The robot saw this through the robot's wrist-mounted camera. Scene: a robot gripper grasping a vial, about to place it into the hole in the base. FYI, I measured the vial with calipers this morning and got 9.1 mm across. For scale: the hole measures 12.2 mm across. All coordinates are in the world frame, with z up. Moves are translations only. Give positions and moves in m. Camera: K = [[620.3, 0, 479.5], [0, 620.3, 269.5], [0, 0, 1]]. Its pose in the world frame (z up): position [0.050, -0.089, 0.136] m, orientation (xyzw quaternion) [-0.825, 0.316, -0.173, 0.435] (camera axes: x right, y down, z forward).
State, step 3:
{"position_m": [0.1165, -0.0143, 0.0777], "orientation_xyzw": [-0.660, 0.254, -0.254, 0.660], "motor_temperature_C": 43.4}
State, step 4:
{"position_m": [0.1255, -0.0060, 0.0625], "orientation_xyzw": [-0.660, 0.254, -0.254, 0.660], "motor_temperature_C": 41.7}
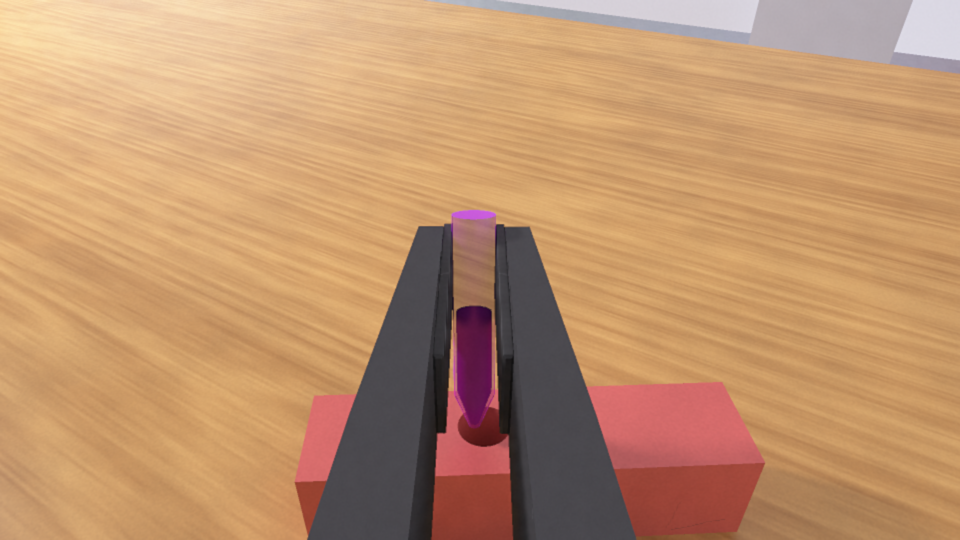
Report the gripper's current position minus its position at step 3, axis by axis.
[0.0090, 0.0083, -0.0152]
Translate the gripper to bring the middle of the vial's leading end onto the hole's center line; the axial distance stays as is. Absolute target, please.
[0.1287, -0.0057, 0.0625]
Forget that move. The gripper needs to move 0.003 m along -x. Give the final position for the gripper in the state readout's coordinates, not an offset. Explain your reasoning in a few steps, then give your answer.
Now at [0.1255, -0.0060, 0.0625]
Move by [-0.0030, 0.0000, 0.0000]
x: 0.1255 - 0.0030 = 0.1225
y: -0.0060 + 0.0000 = -0.0060
z: 0.0625 + 0.0000 = 0.0625
Answer: [0.1225, -0.0060, 0.0625]
